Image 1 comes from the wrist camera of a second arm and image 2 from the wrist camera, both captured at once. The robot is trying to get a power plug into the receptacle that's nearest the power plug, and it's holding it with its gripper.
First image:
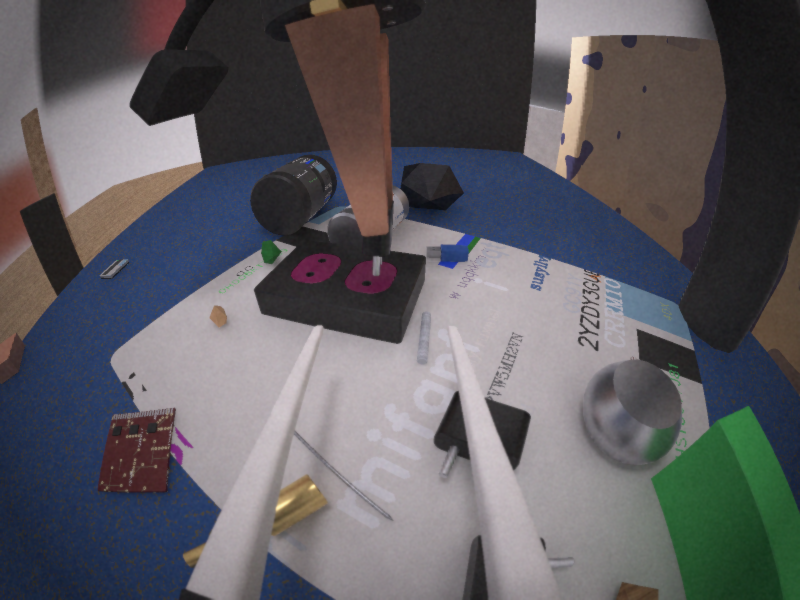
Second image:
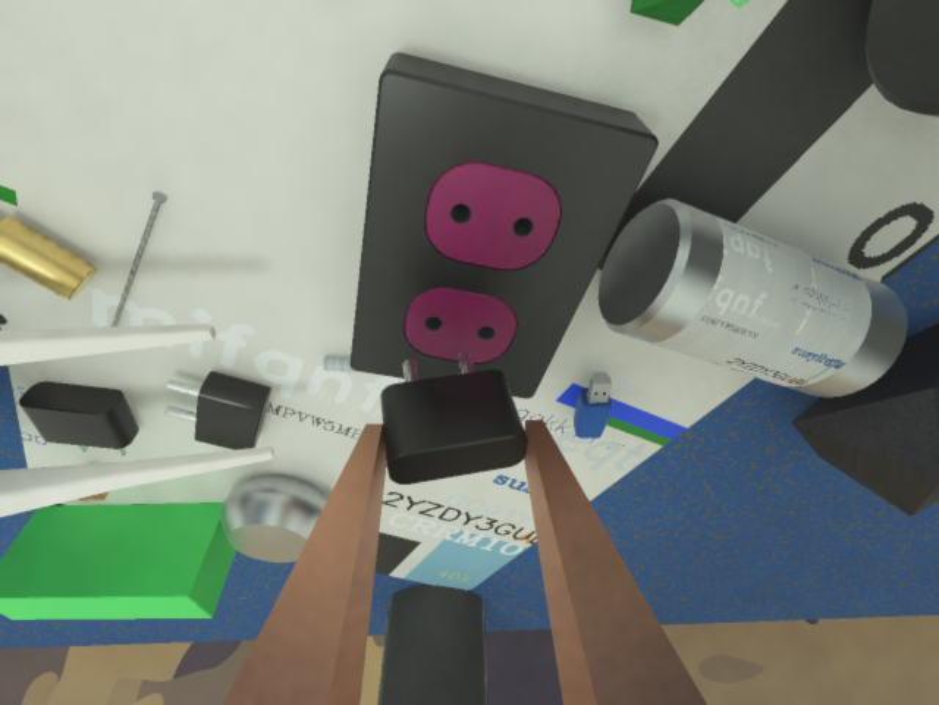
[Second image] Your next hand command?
Swing the power plug's rear end 11.2° left, pivoting on its tip. Roll it 13.6° clockwise, as seen from its rear end. Move the power plug 7.9 mm right and 5.4 mm towards the camera. Then guide it straight in.
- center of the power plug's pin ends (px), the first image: (377, 269)
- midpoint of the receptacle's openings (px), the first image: (371, 275)
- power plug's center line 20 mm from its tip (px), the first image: (378, 238)
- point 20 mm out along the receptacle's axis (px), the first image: (370, 249)
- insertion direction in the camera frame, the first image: [-0.01, 0.79, 0.61]
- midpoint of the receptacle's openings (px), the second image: (460, 328)
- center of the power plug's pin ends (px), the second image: (436, 359)
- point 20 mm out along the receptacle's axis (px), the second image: (459, 368)
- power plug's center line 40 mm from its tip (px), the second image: (458, 456)
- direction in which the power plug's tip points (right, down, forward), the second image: [-0.18, -0.69, 0.70]
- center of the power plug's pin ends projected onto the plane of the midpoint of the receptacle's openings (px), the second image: (437, 339)
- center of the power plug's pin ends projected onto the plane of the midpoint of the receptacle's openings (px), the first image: (377, 282)
